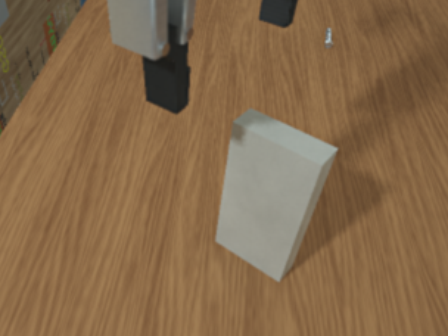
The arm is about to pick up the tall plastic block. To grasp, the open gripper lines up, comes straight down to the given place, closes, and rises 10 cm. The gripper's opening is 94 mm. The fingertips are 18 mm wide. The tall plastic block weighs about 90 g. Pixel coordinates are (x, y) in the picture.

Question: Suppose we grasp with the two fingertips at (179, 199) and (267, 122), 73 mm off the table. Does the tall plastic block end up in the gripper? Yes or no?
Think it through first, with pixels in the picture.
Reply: Way in: clear.
The fingers overlap it by 33 mm from their tips.
Width at the pads: 17 mm
Once gripped, the pads press on it head-on.
Weight: about 90 g
Center of mass: (266, 202), 26 mm horizontally from the middle of where it's gripped
The pads can hold that.
Answer: Yes
